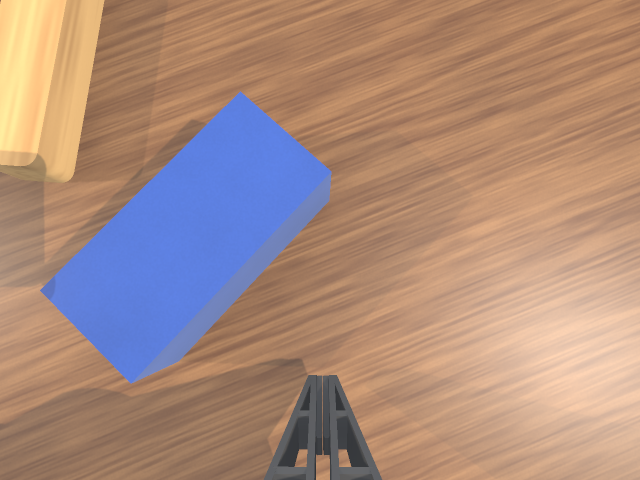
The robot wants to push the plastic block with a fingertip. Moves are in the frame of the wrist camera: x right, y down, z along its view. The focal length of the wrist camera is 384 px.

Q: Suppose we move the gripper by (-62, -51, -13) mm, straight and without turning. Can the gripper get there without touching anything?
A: No.
